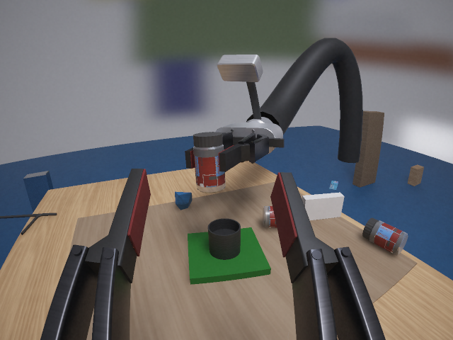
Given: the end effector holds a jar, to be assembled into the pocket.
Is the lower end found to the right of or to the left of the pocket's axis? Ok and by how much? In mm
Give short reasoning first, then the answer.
Lower end at (211,188), pocket at (224,226)
Gap along the axis ≈ 49.3 mm
Pushed straight in, it lands at (212,223)
Its miss has a component of 11.2 px to the left
Scale that way ≈ 0.79 px/mm
Offset = 11.2 / 0.79 = 14.2 mm
Answer: Left, 14.2 mm
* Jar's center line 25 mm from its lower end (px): (209,168)
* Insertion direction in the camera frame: [0.02, 0.95, 0.33]
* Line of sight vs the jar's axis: 68°
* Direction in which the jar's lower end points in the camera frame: [0.04, 0.95, 0.30]
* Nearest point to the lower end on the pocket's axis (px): (223,190)
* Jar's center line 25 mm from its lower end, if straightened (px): (210,168)
